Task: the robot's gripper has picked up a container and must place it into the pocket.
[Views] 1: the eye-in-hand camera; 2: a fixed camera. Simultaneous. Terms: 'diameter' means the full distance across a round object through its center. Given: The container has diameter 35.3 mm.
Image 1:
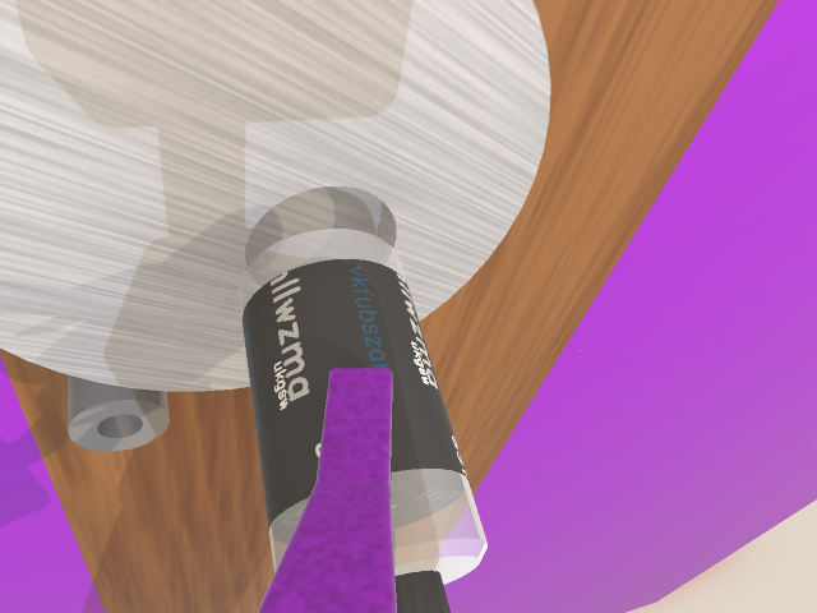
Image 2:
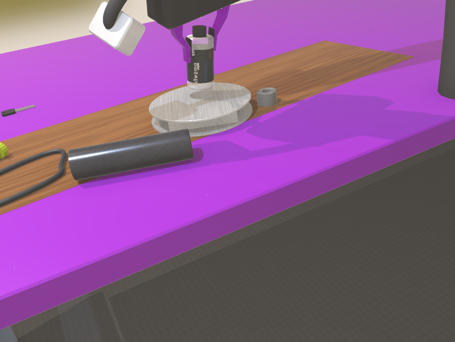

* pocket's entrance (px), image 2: (203, 94)
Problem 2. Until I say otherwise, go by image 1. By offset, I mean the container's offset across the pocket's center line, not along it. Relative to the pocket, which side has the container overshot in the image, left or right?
Left
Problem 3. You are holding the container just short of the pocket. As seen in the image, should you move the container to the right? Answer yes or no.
Yes
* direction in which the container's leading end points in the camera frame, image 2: [-0.01, 0.88, 0.48]
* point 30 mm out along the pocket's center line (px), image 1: (357, 345)
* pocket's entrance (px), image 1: (323, 248)
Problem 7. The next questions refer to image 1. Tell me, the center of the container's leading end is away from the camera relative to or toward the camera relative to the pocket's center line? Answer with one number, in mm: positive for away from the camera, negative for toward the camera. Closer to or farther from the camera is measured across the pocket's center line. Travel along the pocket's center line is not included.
-5
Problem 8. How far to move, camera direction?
5 mm away from the camera.
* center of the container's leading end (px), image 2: (200, 86)
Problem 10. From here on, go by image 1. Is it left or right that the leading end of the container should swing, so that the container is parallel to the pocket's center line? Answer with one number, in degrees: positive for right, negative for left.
-5.1
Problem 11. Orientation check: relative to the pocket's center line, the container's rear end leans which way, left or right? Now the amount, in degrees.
left, 5.1 degrees
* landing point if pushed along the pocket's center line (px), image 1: (307, 236)
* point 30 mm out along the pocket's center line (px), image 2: (199, 72)
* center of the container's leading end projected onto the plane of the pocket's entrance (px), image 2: (202, 95)
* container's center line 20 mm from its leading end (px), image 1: (337, 354)
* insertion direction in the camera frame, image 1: [-0.32, -0.73, 0.60]
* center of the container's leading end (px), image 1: (320, 276)
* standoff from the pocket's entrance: 13 mm
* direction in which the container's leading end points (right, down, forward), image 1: [-0.25, -0.81, 0.53]
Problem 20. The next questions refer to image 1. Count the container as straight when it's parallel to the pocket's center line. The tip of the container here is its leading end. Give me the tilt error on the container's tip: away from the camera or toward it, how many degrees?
Toward the camera, 5.1°
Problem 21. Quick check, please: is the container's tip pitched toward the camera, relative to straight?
Yes
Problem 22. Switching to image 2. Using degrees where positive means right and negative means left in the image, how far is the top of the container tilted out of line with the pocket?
7.2°
